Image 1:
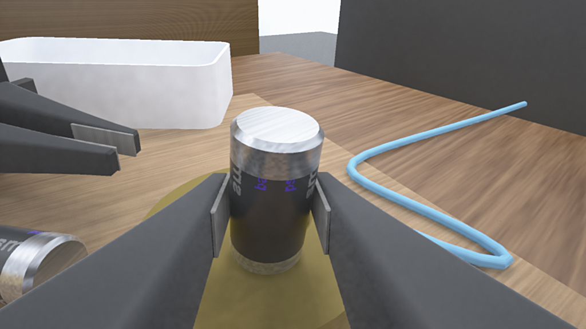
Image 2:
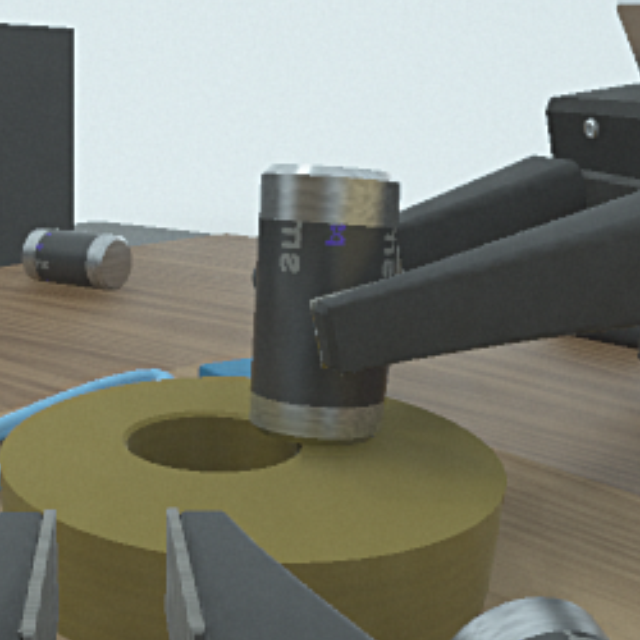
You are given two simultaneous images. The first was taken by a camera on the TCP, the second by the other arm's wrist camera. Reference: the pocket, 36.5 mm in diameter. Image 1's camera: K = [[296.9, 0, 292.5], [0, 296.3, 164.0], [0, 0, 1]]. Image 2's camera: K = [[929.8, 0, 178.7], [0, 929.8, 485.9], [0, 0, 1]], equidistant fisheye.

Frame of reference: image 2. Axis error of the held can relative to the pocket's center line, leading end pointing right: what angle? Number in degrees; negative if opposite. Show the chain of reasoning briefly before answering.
Leading end at (314, 430)
50 mm back along its center line: (329, 199)
If it were straight, that would be at (328, 199)
The difference has a component of 2.4 px right
At about 4.84 px/mm, that's 2.4 / 4.84 = 0.5 mm
Its top leans asin(0.5 / 50) = 1° that way, so its leading end points left
Answer: -1
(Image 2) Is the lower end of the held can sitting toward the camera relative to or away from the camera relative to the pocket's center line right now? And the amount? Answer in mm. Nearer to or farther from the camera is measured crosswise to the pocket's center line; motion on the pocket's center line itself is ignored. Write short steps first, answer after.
Image 2: leading end at (314, 430), pocket at (212, 438)
Image 1: leading end at (266, 247), pocket at (272, 213)
Let g be the gap along the axis, d the offset away from image 2's camera, and s the offset to the right in image 2
s ≈ 22.0 mm
In image 2 it looks 2.6 mm out along the axis: 0.94 g + 0.34 d - 0.02 s = 2.6
In image 1 it looks -2.4 mm across the axis (right is positive): 0.94 d - 0.34 s = -2.4
Solving: g = 1.3 mm, d = 5.4 mm
Answer: away, 5.4 mm
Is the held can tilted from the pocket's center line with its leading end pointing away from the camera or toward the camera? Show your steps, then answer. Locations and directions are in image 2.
If it were straight, the held can would be seen about 71° from end-on
It's seen about 76° from end-on
Its top leans 76 - 71 = 5° away from the camera, so its leading end points toward the camera
Answer: toward
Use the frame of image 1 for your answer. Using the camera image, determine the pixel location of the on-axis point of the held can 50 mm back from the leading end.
(276, 140)
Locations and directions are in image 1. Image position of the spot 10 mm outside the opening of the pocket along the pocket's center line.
(272, 196)
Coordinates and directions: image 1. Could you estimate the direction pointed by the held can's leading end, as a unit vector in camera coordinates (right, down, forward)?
[-0.11, 0.83, 0.54]
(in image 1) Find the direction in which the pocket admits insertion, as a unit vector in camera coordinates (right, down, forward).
[-0.03, 0.86, 0.52]
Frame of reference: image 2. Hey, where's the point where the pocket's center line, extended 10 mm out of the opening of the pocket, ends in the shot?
(213, 393)
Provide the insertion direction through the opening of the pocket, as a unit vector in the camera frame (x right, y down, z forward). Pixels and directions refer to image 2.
[-0.02, 0.92, 0.39]
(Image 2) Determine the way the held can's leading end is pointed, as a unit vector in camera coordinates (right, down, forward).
[-0.04, 0.95, 0.31]
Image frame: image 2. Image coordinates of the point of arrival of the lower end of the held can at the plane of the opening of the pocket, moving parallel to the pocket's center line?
(314, 435)
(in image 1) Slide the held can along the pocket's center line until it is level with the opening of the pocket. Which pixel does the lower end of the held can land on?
(266, 249)
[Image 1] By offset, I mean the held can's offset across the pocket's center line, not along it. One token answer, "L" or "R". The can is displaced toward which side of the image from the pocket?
L
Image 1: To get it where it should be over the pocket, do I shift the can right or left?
right
